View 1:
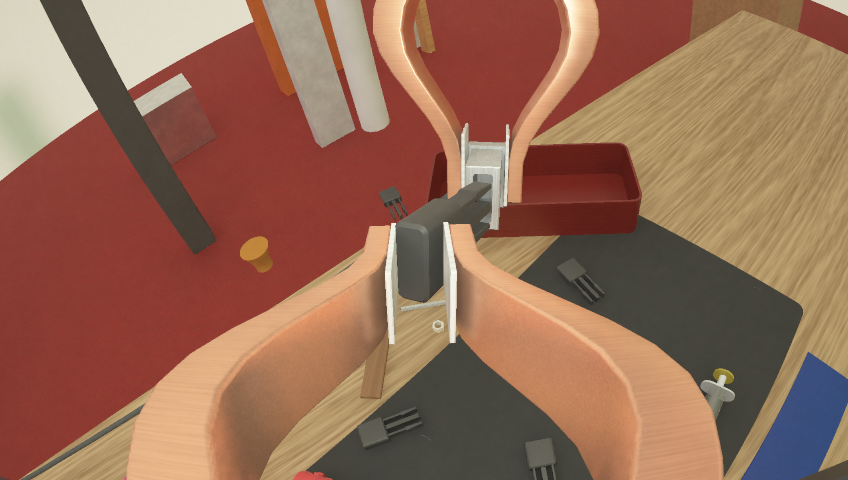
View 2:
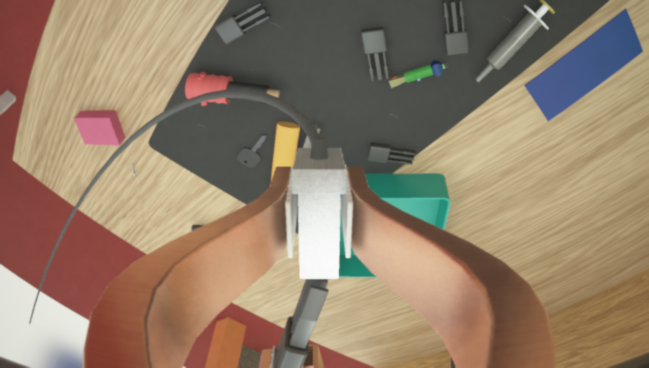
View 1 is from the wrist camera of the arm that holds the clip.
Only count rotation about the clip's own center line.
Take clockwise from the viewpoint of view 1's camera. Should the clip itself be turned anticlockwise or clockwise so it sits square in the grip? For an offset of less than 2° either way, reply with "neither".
neither
